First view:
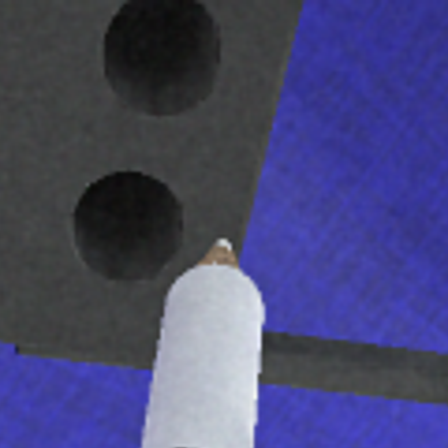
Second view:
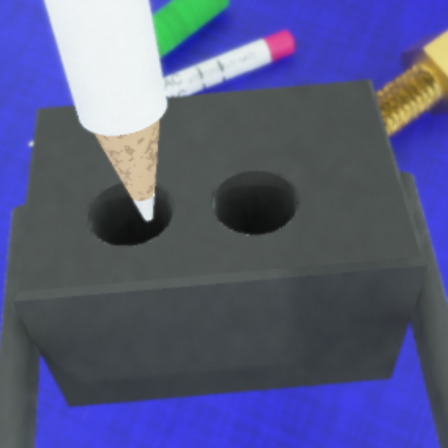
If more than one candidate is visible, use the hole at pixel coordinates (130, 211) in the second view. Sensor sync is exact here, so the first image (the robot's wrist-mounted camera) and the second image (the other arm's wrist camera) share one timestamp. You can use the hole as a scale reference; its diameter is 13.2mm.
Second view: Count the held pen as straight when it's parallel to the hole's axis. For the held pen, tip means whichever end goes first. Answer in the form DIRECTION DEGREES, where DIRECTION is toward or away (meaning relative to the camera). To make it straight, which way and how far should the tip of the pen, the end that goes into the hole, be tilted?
away 8

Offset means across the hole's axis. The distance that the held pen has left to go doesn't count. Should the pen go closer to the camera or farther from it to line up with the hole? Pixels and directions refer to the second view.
Farther

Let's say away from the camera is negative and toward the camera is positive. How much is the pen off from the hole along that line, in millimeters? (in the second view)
+10 mm

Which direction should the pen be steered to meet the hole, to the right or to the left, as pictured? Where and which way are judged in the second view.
It should be steered to the left.

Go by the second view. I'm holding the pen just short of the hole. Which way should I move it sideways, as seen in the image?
Left.

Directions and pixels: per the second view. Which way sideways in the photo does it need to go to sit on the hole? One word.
left
